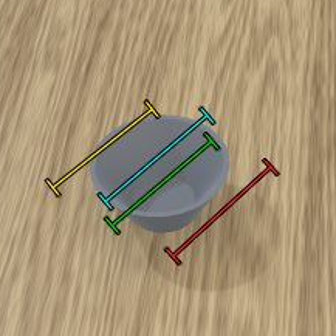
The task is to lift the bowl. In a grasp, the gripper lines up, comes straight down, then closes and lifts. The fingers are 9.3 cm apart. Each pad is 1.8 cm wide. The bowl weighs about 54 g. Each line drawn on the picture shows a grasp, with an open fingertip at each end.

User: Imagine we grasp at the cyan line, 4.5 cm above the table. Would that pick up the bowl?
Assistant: No.
